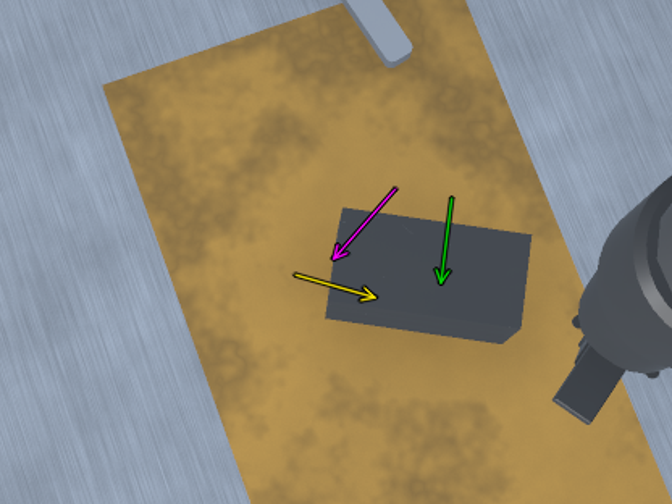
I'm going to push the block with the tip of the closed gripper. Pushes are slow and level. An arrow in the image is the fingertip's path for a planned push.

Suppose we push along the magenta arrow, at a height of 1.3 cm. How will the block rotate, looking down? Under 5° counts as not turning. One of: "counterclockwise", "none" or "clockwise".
counterclockwise
